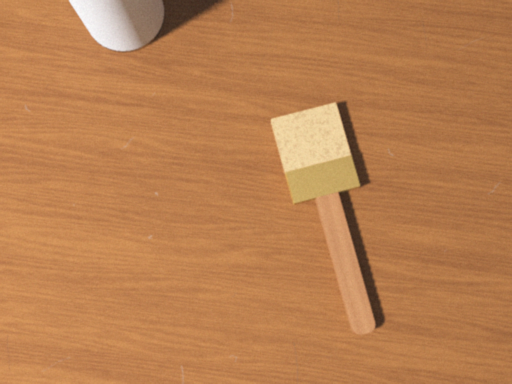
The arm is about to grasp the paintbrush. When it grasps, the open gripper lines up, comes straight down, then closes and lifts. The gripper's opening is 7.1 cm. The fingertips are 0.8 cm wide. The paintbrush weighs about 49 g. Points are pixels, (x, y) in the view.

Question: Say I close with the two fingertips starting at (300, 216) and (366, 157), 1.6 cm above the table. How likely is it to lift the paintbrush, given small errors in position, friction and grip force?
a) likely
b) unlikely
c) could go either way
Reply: b
